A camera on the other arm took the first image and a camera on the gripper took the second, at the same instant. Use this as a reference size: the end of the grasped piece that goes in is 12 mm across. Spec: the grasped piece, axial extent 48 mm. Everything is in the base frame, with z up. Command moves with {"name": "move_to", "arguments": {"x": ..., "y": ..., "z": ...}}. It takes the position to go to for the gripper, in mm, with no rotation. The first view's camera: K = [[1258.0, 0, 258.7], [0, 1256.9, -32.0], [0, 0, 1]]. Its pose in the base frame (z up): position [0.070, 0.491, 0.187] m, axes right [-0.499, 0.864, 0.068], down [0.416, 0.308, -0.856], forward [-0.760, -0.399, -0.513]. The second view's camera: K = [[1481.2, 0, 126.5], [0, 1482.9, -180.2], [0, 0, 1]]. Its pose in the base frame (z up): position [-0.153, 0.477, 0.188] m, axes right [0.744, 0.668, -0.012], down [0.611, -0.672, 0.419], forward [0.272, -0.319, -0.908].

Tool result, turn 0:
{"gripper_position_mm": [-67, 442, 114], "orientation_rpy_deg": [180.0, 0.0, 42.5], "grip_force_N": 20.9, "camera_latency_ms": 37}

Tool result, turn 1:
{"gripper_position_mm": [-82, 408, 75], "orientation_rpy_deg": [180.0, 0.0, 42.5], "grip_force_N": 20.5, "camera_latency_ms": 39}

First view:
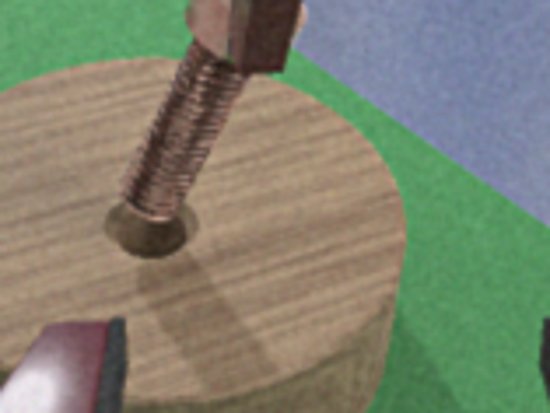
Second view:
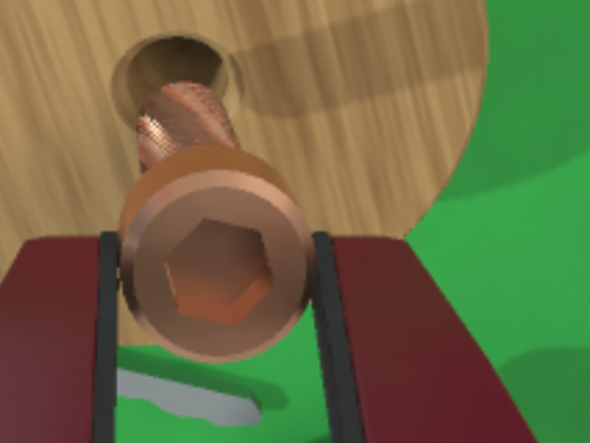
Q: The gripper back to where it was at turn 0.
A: {"name": "move_to", "arguments": {"x": -67, "y": 442, "z": 114}}
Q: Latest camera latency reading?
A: 39 ms
